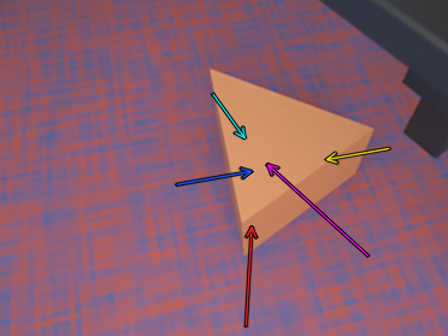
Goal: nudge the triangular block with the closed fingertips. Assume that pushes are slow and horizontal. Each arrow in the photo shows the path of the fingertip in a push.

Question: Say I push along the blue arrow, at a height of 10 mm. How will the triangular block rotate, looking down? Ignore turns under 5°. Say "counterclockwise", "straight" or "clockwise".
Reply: straight
